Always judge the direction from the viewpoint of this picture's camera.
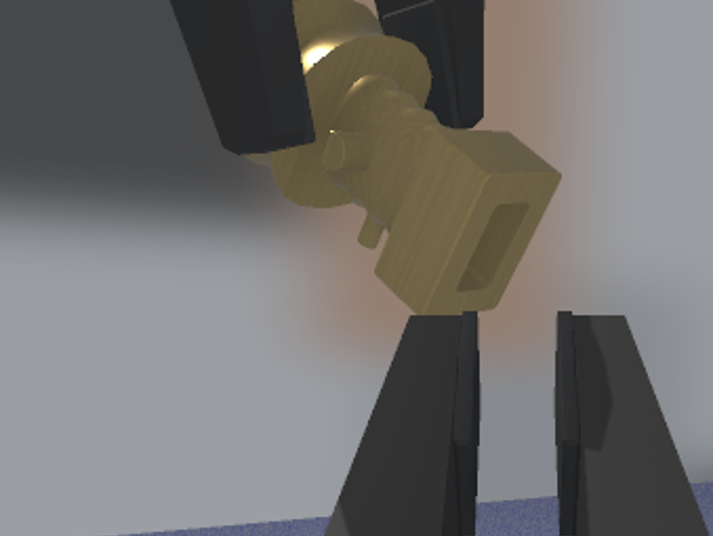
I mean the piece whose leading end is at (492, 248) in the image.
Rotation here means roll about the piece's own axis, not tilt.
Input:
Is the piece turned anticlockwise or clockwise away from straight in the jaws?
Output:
Clockwise
